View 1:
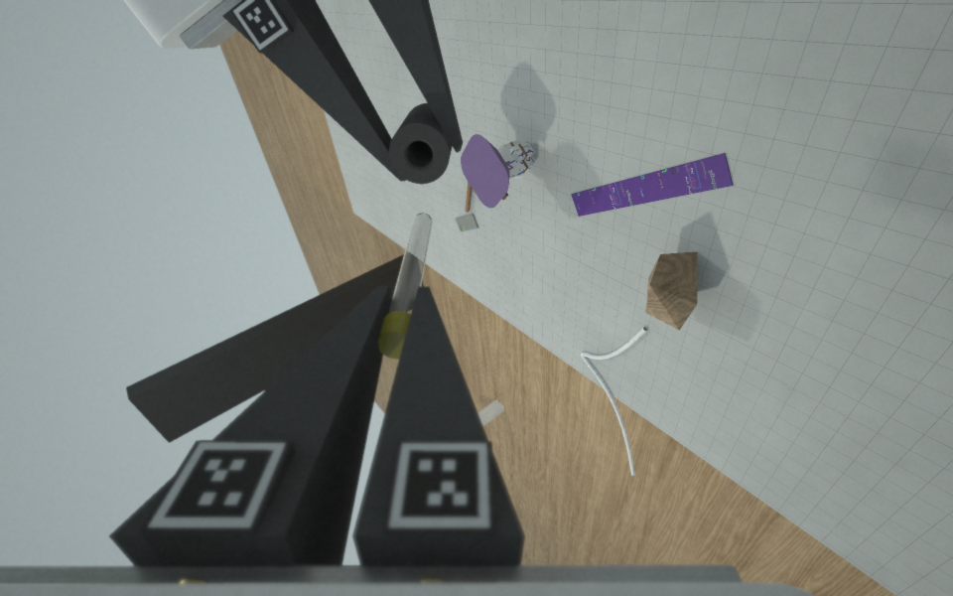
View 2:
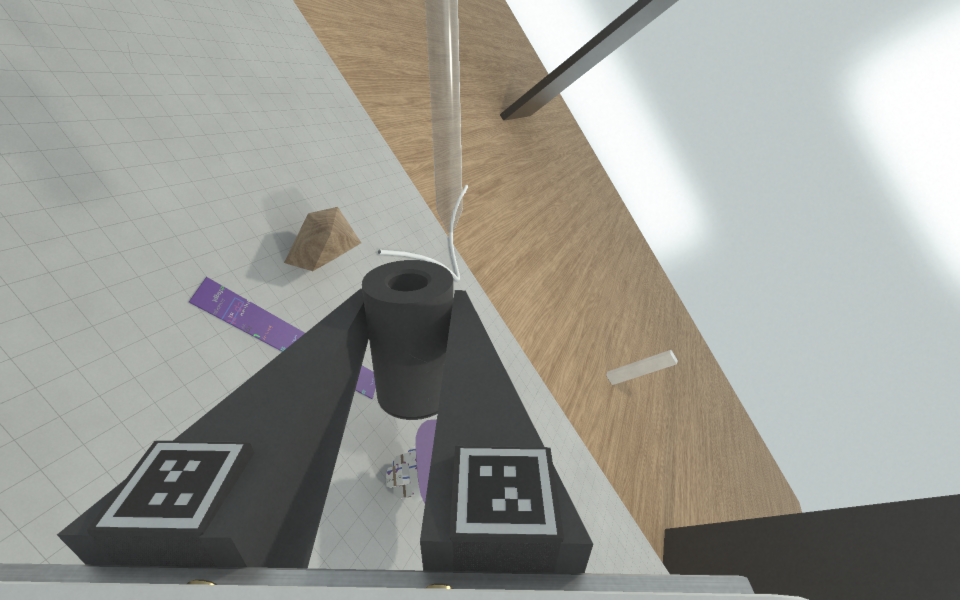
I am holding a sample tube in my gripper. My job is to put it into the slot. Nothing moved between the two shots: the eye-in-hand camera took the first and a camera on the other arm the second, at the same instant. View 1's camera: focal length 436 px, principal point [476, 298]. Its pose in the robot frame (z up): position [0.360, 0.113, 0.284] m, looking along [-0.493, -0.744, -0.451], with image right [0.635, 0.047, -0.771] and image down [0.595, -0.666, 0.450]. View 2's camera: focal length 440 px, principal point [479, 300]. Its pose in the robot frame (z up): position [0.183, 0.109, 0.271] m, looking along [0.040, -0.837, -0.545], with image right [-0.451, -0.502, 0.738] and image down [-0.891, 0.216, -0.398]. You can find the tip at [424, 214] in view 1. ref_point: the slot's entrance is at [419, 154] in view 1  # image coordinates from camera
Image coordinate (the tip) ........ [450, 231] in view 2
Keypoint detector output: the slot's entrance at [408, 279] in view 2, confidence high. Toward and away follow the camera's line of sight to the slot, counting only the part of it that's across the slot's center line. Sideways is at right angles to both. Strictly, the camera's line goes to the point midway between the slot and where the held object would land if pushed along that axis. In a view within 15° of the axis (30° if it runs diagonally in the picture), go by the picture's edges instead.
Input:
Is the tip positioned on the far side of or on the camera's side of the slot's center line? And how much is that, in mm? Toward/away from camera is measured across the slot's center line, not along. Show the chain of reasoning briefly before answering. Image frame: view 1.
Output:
View 1: tip at [424, 214], slot at [419, 154]
View 2: tip at [450, 231], slot at [408, 279]
Let g be the gap along the axis, d the offset away from view 1's camera, and s the offset to the right in view 1
s ≈ 11.1 mm
In view 1 it looks 24.4 mm out along the axis: 0.31 g + 0.95 d - 0.08 s = 24.4
In view 2 it looks 15.8 mm out along the axis: 0.88 g + 0.24 d + 0.41 s = 15.8
Solving: g = 6.1 mm, d = 24.6 mm
So: Far side, 24.6 mm

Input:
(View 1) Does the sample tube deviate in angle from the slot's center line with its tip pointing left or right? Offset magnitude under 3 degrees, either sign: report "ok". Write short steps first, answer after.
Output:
Tip at [424, 214]
50 mm back along its center line: [413, 266]
If it were straight, that would be at [410, 266]
The difference has a component of 2.6 px right
At about 2.59 px/mm, that's 2.6 / 2.59 = 1.0 mm
Its tail end leans asin(1.0 / 50) = 1° that way, so its tip points left
So: ok

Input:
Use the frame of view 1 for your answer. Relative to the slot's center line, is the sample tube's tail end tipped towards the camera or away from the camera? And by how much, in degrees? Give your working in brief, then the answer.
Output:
If it were straight, the sample tube would be seen about 25° from end-on
It's seen about 24° from end-on
Its tail end leans 25 - 24 = 1° towards the camera, so its tip points away from the camera
So: Towards, 1 degree

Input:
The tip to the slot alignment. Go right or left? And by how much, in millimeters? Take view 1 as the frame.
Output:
Left, 11.1 mm
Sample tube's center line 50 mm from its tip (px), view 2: [444, 70]
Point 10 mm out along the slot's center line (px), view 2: [405, 250]
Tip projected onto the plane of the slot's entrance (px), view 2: [450, 247]
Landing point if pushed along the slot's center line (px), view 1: [425, 209]

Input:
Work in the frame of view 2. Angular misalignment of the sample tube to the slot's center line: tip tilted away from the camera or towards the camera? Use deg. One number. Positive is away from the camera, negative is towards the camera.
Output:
-1
